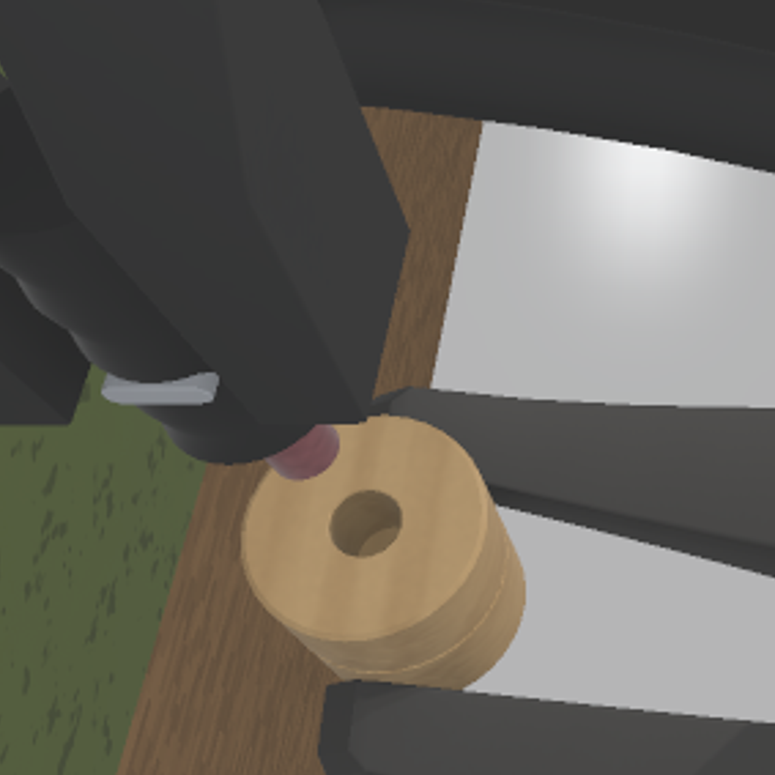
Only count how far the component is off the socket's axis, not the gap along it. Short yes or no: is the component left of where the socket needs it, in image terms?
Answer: Yes

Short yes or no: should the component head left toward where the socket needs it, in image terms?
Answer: No

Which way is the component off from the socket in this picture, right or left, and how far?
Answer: Left, 1 mm

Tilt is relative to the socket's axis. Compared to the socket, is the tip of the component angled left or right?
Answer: Right.

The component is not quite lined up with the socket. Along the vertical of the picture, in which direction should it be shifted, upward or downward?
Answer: Downward

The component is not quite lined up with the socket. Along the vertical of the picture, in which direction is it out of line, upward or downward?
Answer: Upward

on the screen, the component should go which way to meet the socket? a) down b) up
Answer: a
